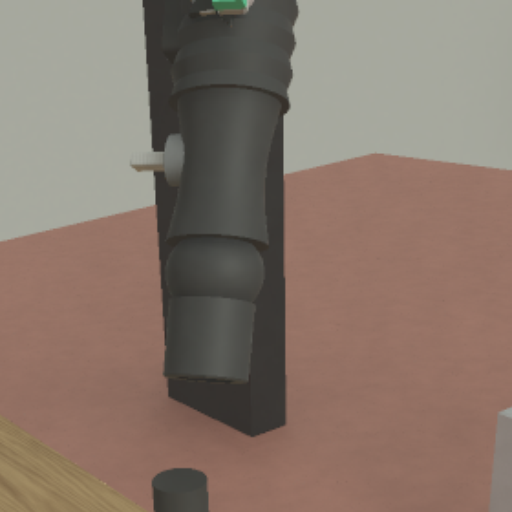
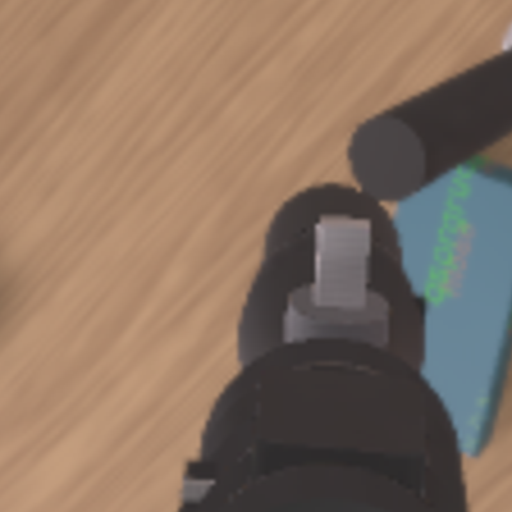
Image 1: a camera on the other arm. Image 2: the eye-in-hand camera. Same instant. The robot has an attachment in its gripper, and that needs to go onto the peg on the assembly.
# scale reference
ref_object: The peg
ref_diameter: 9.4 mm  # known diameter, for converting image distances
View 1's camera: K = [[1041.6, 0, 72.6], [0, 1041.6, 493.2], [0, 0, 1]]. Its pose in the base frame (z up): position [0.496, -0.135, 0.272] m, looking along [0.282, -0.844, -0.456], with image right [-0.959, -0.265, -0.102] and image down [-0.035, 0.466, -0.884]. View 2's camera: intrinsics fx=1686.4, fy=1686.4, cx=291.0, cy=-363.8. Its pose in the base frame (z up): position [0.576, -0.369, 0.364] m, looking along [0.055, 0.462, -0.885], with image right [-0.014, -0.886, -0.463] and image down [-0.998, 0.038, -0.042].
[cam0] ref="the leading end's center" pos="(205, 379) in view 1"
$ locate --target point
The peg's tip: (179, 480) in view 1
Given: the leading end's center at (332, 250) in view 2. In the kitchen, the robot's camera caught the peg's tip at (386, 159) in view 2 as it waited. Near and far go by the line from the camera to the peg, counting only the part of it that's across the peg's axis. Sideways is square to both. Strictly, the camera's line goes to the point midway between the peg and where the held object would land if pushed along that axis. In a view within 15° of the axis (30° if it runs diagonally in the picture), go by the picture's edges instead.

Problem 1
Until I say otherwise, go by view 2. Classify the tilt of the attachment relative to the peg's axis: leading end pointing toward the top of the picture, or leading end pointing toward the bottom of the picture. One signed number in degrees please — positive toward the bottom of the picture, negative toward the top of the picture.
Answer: -16

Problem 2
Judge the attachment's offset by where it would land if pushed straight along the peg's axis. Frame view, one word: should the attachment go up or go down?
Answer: up

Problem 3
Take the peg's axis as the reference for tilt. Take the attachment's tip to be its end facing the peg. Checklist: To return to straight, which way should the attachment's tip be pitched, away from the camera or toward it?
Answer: The tip should be pitched 21° toward the camera.

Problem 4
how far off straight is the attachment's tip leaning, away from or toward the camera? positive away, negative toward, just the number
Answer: +21°

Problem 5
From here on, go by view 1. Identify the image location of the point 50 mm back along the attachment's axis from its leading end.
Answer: (232, 66)

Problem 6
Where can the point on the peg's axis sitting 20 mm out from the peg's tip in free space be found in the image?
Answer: (172, 369)

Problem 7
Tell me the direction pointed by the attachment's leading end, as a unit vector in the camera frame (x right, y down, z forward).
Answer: [-0.08, 1.00, 0.06]

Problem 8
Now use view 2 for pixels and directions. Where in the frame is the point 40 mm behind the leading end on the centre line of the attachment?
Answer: (330, 441)

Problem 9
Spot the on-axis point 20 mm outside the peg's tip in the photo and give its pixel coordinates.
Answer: (303, 205)

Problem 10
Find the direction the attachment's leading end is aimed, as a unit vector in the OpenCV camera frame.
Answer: [0.03, 0.00, 1.00]

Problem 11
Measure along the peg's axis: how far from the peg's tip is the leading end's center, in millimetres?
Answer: 17.5 mm

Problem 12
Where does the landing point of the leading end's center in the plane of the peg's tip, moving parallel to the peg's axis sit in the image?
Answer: (402, 206)

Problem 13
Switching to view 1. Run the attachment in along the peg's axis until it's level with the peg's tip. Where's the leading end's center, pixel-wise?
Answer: (209, 476)

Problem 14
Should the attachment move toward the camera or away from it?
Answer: toward
